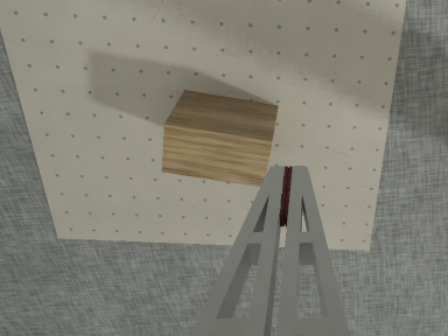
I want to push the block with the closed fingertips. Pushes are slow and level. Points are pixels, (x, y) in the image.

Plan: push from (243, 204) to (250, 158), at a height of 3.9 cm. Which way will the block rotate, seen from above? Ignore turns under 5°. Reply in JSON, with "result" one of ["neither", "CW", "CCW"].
{"result": "CCW"}
